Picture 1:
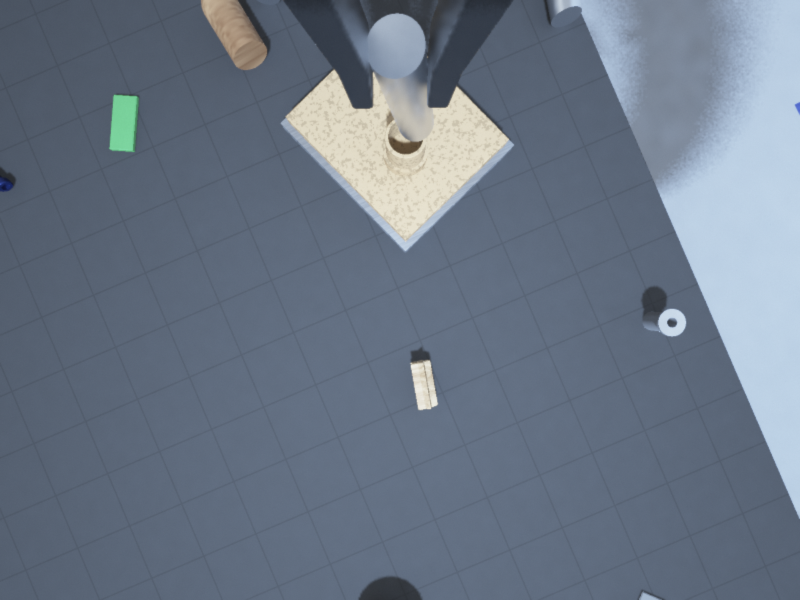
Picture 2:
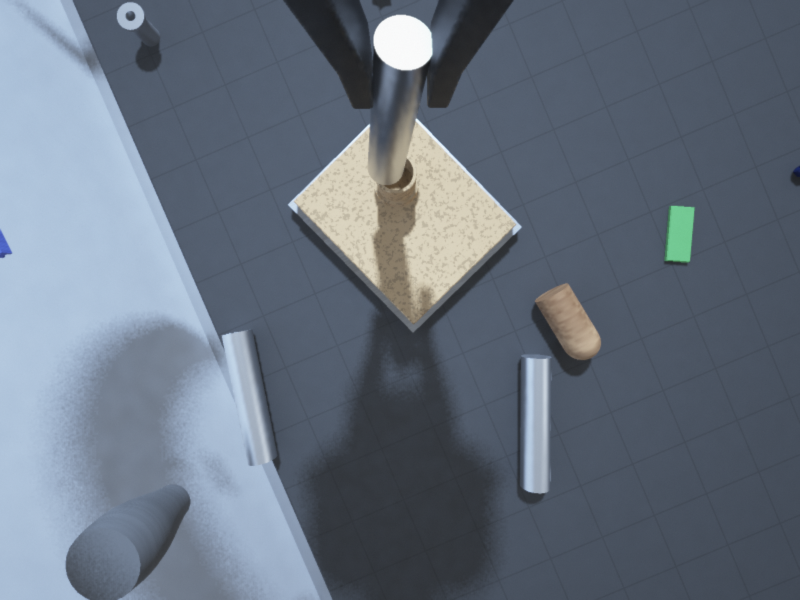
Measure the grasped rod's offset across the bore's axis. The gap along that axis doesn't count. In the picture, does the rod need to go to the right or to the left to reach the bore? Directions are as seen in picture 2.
It needs to go to the right.
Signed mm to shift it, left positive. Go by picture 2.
-5.4 mm
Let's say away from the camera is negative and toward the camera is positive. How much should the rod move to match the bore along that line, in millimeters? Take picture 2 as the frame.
-1.4 mm
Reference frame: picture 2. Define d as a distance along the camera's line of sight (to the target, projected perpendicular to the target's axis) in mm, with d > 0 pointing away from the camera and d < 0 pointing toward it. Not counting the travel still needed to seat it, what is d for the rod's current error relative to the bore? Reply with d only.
-1.4
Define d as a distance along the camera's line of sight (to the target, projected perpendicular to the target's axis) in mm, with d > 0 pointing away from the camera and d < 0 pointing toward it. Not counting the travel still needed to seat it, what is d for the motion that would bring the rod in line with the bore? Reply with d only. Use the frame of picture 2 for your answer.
1.4
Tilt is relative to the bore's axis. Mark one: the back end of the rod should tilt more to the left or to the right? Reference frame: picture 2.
left
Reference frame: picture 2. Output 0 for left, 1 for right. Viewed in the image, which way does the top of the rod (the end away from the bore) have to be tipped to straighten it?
0
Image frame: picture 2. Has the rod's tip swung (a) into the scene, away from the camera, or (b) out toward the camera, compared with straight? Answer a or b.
b
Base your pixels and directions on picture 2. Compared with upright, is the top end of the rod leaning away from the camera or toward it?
away
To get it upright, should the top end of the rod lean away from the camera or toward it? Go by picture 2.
toward
